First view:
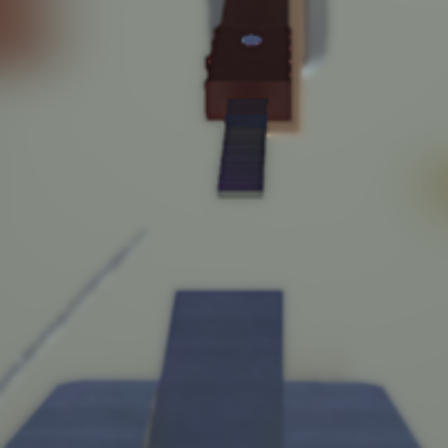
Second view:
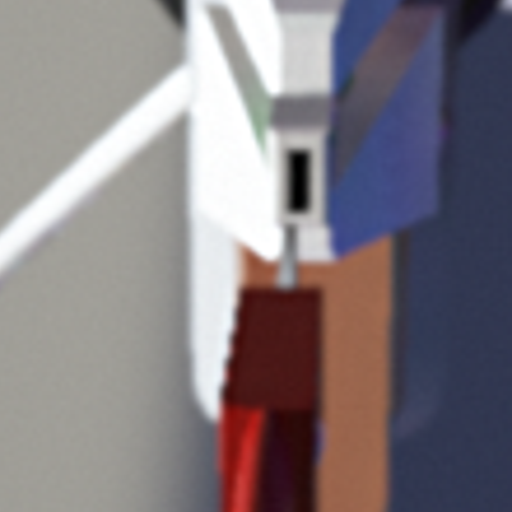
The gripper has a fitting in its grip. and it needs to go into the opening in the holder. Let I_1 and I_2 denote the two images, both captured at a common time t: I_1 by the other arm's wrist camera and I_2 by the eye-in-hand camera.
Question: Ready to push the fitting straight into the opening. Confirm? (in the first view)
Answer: Yes. It's lined up and straight, so push it straight in.
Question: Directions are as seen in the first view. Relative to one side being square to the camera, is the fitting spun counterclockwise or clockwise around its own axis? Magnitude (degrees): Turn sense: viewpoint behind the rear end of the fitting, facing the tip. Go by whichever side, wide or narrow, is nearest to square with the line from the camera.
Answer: Clockwise, 5°
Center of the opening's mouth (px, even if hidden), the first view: [230, 308]
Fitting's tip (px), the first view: [240, 195]
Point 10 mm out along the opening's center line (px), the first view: [238, 210]
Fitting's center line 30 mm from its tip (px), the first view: [254, 27]
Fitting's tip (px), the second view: [291, 252]
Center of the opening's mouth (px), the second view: [298, 181]
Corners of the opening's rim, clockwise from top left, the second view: [288, 149], [309, 149], [309, 212], [288, 211]
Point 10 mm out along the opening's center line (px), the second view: [292, 240]
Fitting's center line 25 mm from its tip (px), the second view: [268, 469]
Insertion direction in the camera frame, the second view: [0.02, -0.34, 0.94]
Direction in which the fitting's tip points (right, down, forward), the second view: [0.02, -0.34, 0.94]
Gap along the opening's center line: 11.8 mm
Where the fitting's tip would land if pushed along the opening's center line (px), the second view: [298, 181]
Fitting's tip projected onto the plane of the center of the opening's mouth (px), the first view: [230, 308]
